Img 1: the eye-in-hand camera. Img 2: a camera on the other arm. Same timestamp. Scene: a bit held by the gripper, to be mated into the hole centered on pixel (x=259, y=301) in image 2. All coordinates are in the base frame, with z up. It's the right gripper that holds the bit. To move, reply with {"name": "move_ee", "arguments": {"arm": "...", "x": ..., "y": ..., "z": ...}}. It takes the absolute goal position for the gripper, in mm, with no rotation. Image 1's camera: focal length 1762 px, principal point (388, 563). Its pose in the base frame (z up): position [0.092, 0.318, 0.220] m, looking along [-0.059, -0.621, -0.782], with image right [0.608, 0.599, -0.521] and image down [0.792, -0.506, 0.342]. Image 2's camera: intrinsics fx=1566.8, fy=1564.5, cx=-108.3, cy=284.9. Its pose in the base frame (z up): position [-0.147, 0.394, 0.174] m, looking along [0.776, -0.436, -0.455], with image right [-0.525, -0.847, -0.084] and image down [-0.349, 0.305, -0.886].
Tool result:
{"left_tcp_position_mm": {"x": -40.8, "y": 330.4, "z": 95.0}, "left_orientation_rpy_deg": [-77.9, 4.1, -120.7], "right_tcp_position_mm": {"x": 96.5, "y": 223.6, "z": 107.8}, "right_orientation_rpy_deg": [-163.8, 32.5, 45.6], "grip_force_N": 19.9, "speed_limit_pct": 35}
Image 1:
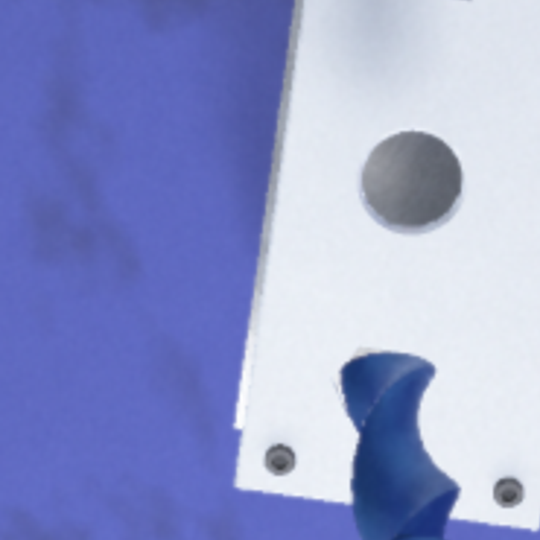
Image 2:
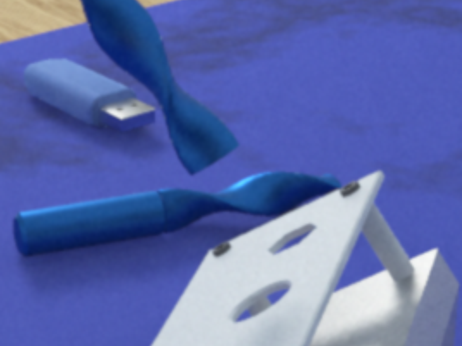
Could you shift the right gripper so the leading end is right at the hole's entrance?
{"name": "move_ee", "arguments": {"arm": "right", "x": 77.7, "y": 229.3, "z": 86.7}}
